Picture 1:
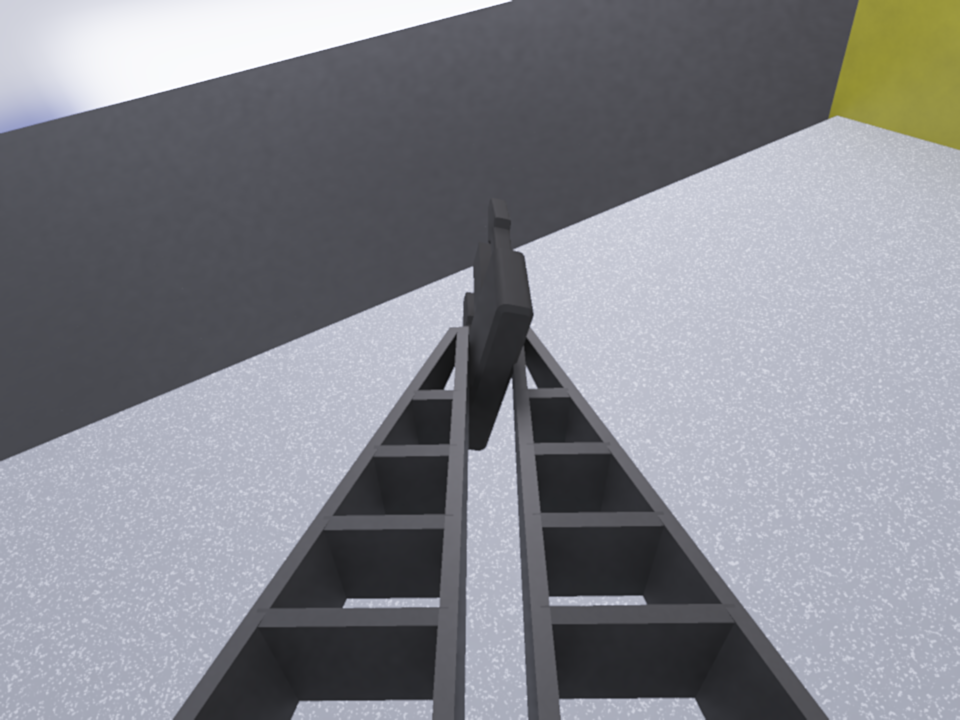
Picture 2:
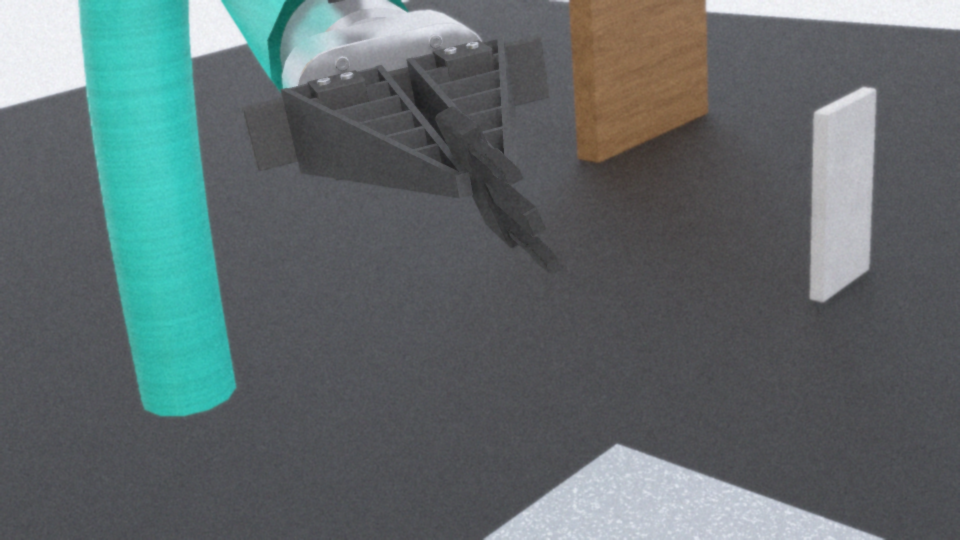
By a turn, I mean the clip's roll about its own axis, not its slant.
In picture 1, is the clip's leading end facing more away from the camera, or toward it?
away

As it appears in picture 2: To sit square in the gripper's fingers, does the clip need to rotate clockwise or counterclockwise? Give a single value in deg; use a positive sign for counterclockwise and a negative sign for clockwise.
-15
